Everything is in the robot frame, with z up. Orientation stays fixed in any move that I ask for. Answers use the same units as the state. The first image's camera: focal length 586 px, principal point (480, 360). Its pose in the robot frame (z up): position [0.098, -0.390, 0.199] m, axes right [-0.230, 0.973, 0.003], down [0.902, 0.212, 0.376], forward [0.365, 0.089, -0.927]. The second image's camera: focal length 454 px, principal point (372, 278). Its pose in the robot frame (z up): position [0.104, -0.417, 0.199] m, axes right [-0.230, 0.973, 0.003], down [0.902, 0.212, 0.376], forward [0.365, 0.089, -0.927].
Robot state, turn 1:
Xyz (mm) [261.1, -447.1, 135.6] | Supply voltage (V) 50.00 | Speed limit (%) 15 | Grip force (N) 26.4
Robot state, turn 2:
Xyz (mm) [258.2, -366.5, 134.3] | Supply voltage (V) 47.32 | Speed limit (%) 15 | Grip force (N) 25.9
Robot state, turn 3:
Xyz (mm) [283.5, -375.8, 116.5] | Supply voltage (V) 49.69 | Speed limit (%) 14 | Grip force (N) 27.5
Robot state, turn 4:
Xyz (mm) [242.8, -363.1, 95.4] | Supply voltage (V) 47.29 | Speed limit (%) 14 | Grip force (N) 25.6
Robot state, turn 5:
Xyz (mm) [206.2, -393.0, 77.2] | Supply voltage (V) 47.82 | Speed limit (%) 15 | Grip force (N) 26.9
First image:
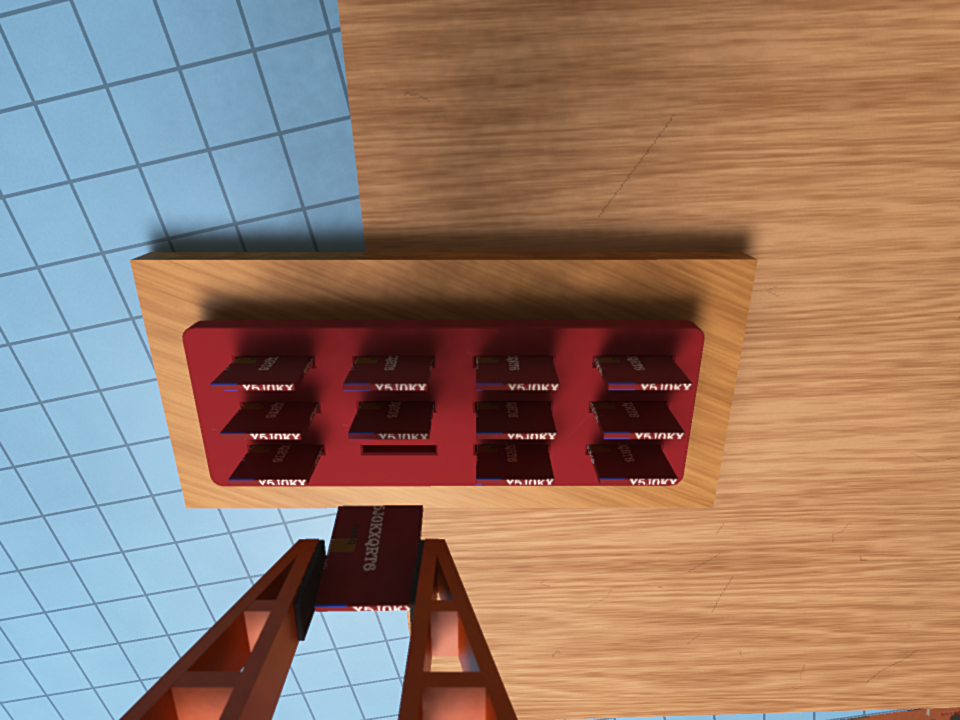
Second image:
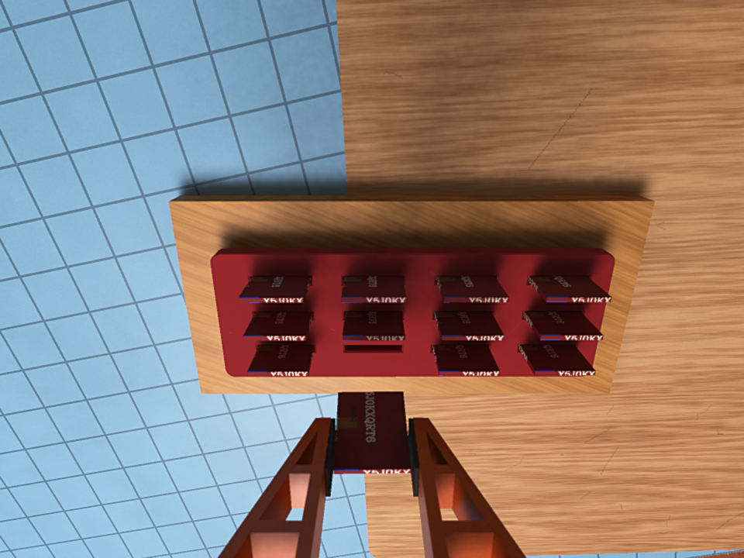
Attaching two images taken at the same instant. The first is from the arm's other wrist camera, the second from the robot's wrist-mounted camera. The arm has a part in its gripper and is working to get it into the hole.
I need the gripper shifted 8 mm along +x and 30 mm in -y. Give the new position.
[214.2, -423.0, 77.2]
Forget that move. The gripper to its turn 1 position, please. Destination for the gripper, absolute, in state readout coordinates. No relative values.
[261.1, -447.1, 135.6]
